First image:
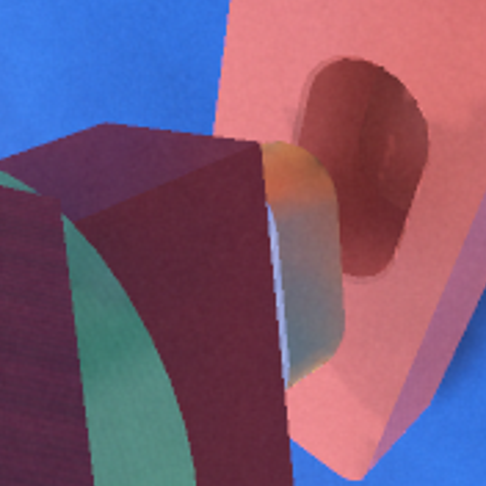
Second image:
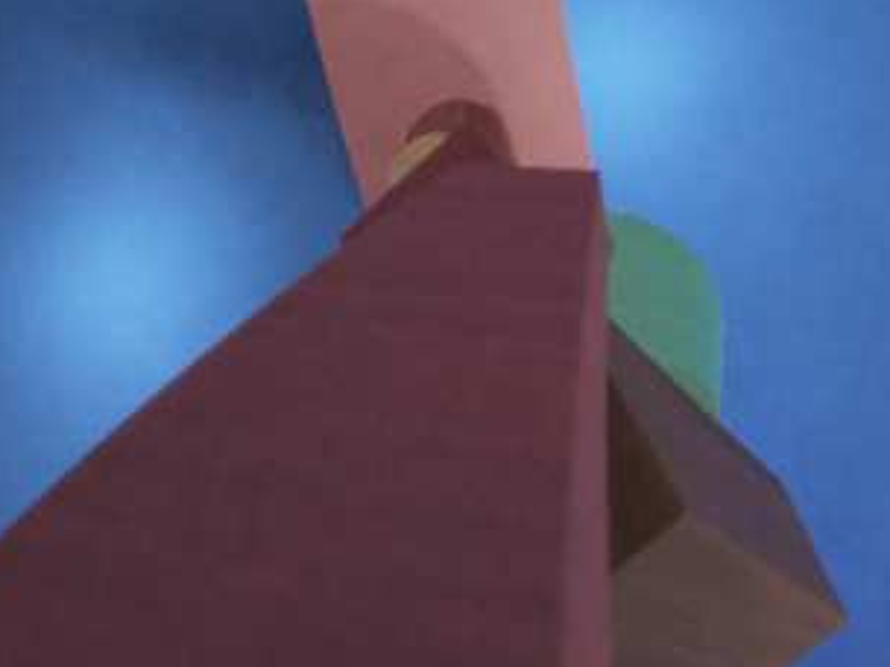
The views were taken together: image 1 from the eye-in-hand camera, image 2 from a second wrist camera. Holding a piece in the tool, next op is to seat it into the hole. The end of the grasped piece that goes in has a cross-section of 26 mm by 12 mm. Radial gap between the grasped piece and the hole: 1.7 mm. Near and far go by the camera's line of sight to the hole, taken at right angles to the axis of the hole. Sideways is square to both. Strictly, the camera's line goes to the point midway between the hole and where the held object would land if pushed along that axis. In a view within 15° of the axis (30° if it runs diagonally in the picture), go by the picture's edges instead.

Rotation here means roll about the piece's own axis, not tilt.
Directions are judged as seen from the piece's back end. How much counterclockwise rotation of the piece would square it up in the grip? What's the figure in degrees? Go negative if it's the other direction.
-26
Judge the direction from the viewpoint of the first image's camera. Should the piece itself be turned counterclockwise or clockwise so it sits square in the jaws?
clockwise
